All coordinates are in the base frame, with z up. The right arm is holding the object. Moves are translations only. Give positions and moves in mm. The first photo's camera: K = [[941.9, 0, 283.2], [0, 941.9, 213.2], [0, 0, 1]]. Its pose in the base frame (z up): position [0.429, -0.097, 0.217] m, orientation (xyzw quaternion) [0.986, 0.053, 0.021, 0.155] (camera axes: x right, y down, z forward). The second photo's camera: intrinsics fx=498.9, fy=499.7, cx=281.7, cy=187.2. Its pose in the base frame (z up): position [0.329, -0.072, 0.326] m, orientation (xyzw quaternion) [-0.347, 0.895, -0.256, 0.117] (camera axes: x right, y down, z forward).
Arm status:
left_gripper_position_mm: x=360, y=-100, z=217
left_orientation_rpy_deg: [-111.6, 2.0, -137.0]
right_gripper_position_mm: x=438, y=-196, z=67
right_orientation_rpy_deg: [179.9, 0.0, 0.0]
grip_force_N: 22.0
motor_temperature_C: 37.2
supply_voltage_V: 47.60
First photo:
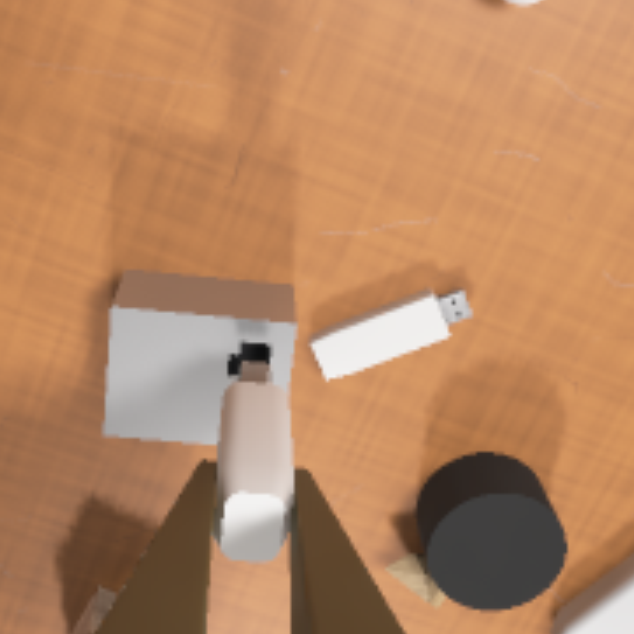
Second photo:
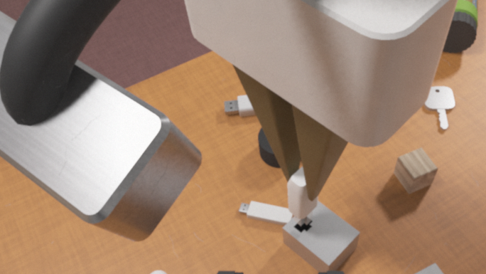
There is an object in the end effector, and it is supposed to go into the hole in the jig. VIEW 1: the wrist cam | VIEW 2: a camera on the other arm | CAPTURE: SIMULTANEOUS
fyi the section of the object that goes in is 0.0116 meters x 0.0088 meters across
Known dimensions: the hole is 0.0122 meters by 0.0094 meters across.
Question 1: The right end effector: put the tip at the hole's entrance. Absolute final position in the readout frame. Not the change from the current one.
x=438, y=-196, z=58
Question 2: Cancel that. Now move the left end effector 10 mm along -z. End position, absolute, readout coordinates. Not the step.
x=360, y=-100, z=207
